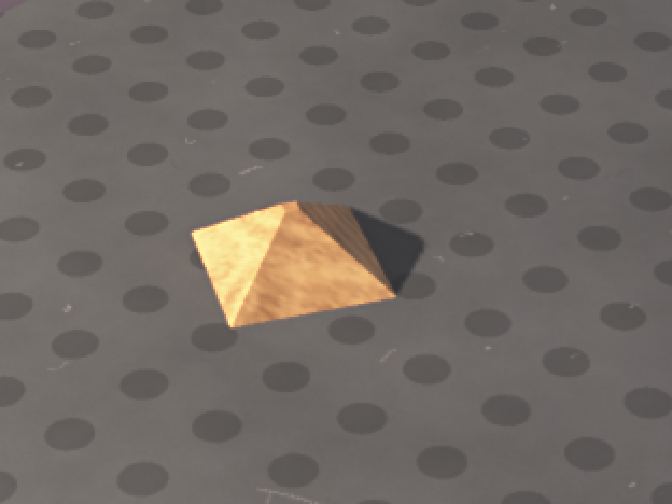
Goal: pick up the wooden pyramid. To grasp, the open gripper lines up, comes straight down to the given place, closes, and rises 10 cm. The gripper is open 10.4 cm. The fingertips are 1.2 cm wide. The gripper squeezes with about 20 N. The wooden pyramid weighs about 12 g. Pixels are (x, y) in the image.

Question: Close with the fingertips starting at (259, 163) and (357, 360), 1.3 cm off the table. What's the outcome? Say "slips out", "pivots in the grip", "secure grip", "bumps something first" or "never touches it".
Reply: slips out
